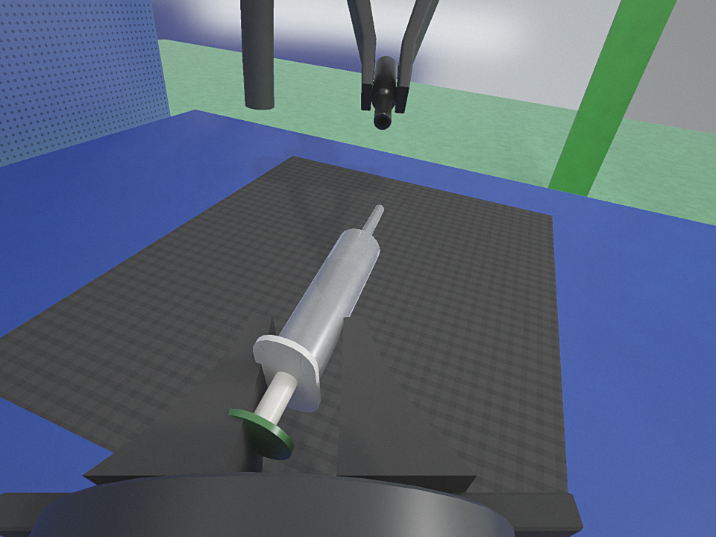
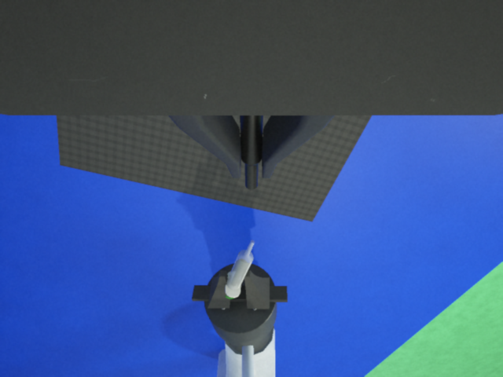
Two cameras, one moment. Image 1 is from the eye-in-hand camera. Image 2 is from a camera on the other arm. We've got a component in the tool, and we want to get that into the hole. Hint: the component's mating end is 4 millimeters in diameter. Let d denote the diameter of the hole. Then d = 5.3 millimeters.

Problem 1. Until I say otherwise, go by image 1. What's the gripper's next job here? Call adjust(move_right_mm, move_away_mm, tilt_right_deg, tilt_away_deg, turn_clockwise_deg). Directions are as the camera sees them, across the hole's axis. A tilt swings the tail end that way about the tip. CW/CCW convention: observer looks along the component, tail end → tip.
adjust(-1.0, -0.3, 15, 3, 0)
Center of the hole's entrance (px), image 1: (382, 121)
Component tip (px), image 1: (379, 208)
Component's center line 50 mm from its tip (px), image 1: (327, 304)
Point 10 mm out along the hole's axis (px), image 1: (381, 131)
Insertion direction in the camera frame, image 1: [0.08, -0.72, 0.69]
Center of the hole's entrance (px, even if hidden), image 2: (251, 185)
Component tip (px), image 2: (252, 241)
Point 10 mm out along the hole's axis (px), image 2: (251, 195)
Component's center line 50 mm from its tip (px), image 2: (238, 271)
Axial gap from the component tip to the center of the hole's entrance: 67.4 mm
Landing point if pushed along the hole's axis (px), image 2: (253, 185)
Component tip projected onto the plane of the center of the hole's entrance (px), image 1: (384, 122)
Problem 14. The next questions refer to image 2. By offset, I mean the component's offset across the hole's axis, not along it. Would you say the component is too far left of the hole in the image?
No
